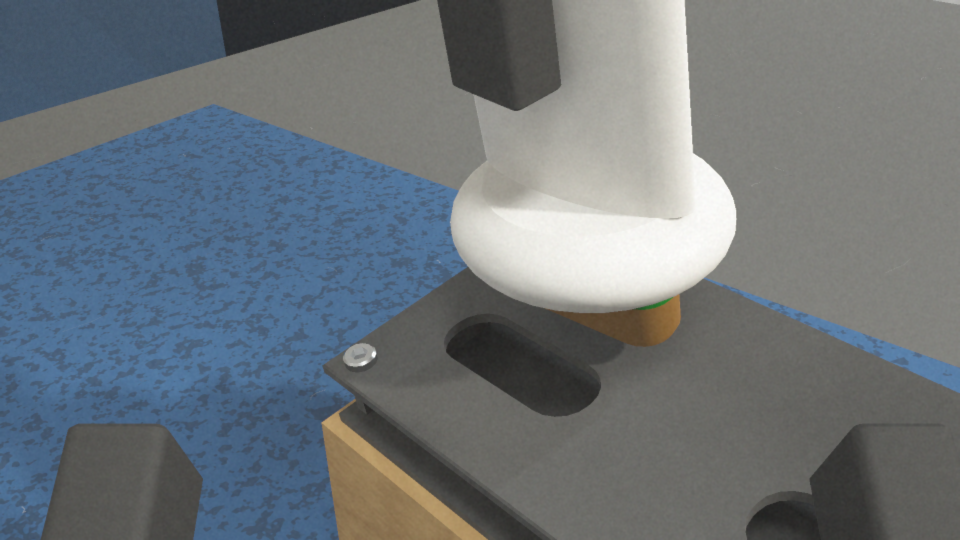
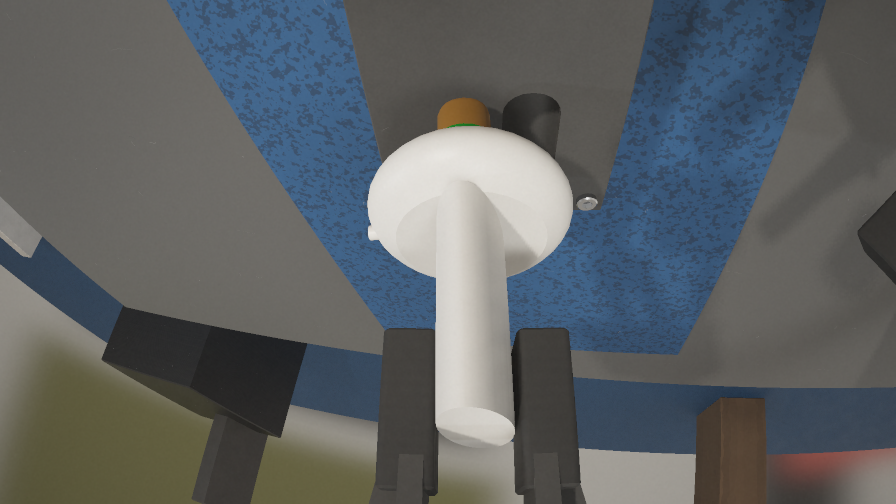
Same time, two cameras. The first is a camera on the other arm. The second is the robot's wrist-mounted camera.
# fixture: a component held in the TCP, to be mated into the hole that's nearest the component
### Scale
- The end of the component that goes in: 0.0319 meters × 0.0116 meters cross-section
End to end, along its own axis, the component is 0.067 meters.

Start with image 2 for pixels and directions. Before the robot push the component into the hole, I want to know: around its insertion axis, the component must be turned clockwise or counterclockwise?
Clockwise
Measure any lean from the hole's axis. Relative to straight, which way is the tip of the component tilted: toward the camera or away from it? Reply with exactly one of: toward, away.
toward
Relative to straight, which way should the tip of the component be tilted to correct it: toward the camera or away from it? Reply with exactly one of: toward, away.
away
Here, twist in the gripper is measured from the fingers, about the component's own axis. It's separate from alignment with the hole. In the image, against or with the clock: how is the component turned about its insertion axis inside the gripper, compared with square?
against the clock
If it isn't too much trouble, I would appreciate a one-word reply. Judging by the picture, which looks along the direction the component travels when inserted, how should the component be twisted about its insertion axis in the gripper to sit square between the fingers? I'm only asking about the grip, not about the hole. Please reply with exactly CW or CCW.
CW
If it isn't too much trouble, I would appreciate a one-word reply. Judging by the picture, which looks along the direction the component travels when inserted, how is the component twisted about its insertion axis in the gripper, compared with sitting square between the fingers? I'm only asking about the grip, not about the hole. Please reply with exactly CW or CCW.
CCW
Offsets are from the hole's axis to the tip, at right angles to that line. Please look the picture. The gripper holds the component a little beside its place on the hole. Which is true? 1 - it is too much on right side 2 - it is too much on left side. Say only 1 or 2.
2
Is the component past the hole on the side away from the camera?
No
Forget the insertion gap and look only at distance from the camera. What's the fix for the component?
Move it away from the camera.
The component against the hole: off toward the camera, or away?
toward the camera
